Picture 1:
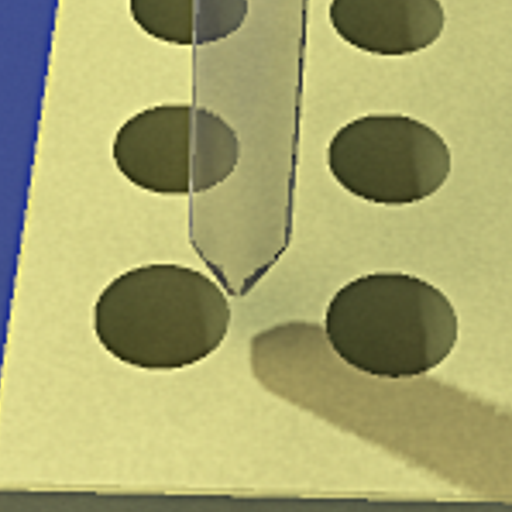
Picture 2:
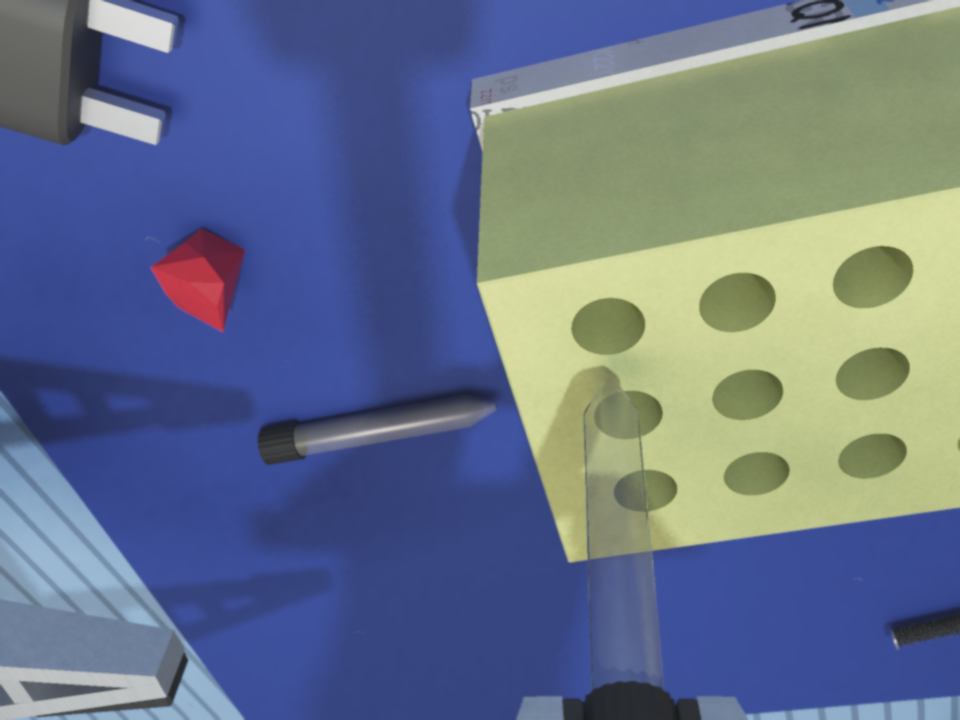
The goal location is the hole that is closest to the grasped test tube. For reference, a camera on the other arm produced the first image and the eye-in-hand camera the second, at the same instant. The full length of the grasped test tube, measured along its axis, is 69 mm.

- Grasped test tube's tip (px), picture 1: (237, 287)
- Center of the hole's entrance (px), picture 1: (162, 315)
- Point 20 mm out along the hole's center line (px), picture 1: (165, 168)
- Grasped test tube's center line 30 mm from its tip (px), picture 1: (248, 58)
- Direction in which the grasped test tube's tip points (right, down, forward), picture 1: [-0.12, 0.73, 0.67]
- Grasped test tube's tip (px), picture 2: (609, 382)
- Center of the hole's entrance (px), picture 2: (608, 327)
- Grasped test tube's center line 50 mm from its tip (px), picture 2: (624, 642)
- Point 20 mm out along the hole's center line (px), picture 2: (618, 409)
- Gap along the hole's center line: 6 mm
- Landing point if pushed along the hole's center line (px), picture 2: (606, 358)
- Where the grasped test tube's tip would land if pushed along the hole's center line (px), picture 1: (234, 331)
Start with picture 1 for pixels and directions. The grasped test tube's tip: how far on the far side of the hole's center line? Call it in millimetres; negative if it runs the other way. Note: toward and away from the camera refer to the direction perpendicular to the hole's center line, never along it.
-2
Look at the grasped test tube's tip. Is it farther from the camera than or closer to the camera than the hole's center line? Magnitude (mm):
Closer, 2 mm
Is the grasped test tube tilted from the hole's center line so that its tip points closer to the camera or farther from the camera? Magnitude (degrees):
Farther, 2°
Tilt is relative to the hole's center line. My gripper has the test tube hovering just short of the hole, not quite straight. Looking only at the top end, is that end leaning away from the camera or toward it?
Toward the camera.
